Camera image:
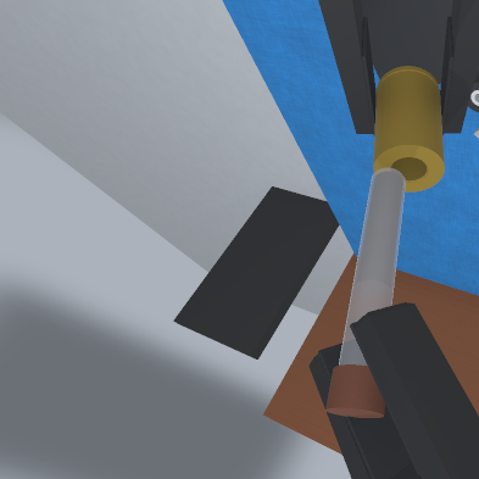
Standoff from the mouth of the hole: 0.0052 m
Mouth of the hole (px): (409, 170)
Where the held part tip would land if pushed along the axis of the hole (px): (389, 167)
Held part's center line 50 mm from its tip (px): (371, 302)
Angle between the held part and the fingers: 34 degrees
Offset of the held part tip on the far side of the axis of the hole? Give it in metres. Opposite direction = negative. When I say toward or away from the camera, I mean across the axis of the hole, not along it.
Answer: -0.0014
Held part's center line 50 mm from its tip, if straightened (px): (387, 308)
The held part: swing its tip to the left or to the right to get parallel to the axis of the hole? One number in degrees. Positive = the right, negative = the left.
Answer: -5
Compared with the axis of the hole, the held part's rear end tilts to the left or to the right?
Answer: Left
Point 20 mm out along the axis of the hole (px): (409, 215)
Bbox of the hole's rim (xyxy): [391, 158, 426, 181]
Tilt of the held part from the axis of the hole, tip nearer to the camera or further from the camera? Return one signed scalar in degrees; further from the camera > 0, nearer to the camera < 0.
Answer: 5
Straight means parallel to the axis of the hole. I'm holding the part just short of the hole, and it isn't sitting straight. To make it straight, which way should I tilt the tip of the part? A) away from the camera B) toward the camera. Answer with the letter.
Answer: B
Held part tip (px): (389, 179)
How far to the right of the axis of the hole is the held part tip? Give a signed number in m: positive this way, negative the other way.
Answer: -0.0075
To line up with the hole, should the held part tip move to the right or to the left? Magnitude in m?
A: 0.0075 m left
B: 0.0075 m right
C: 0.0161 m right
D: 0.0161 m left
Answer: B
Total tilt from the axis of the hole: 7 degrees
